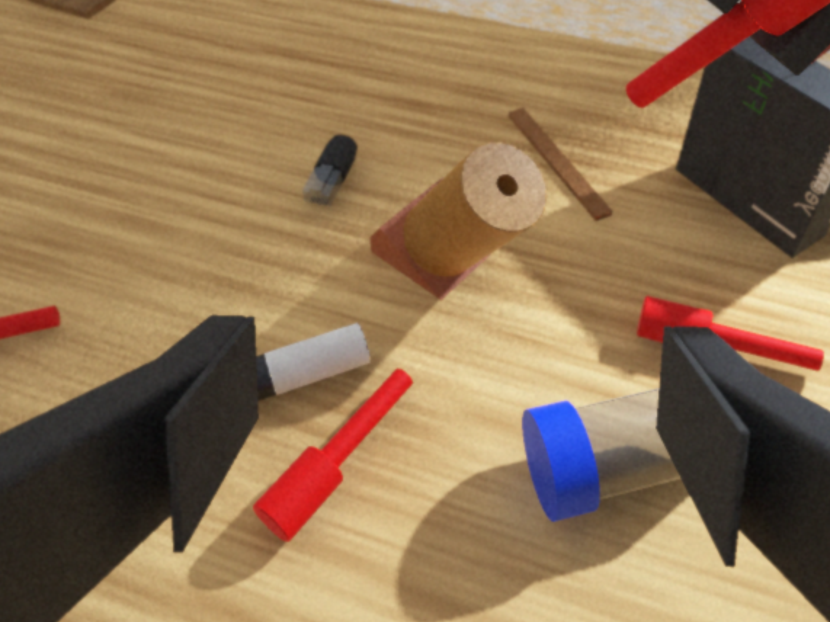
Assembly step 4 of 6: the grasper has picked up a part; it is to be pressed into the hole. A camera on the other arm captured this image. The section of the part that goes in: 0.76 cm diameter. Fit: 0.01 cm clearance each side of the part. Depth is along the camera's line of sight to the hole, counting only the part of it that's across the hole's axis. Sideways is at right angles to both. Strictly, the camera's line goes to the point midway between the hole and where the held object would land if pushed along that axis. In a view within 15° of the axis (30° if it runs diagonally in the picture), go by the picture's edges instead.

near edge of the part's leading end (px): (630, 100)
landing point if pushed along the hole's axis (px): (514, 189)
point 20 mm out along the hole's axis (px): (537, 160)
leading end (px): (636, 95)

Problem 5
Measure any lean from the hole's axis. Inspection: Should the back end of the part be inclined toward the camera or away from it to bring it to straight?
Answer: The back end should be inclined 11° toward the camera.
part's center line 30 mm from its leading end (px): (733, 27)
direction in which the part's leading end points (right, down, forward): [-0.55, 0.40, 0.73]
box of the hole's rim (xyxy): [496, 174, 517, 196]
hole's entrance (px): (507, 185)
